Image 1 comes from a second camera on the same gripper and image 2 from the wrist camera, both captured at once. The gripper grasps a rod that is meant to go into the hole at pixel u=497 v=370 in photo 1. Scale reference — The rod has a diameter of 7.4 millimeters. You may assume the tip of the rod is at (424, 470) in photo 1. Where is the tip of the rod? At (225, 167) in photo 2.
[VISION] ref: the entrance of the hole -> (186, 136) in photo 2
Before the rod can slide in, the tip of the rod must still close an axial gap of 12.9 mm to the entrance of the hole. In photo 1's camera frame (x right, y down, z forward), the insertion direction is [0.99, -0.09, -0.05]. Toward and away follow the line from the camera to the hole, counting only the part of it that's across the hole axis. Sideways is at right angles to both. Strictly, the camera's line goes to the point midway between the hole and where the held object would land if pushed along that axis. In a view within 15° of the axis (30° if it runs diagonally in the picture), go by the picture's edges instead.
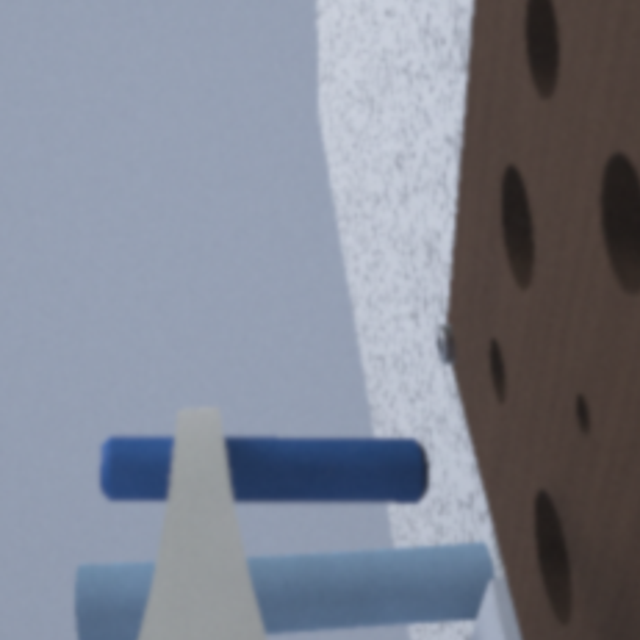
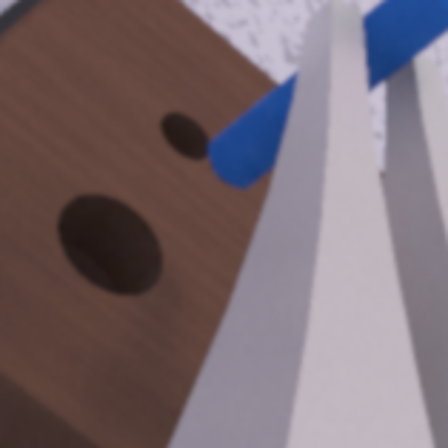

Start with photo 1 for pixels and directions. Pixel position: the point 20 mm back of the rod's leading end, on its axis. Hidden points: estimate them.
(254, 469)

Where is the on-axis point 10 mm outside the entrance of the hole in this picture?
(420, 376)

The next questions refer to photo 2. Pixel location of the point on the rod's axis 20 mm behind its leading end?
(338, 77)

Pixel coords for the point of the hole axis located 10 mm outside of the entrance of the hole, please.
(226, 92)

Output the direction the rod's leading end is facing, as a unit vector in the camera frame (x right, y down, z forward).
[-0.71, 0.56, 0.42]

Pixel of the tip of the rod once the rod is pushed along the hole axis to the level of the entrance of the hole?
(168, 225)

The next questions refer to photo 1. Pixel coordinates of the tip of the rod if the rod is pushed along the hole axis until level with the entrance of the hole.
(535, 462)

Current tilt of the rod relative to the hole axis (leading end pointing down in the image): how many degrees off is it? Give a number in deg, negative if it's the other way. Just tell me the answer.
5

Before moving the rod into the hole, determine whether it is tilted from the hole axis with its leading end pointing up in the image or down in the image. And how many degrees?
5° down

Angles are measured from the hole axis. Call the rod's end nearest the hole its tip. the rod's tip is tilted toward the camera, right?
no

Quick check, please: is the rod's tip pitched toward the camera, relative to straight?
No

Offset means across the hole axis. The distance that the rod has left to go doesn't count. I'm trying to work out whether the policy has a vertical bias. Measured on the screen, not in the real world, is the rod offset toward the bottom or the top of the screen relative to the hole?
Bottom

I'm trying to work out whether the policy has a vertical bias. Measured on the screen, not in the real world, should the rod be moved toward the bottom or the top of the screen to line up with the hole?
Top

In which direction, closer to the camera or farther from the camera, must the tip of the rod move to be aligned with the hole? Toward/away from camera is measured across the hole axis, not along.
Farther

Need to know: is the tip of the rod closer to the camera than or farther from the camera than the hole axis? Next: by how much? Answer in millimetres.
13.9 mm closer
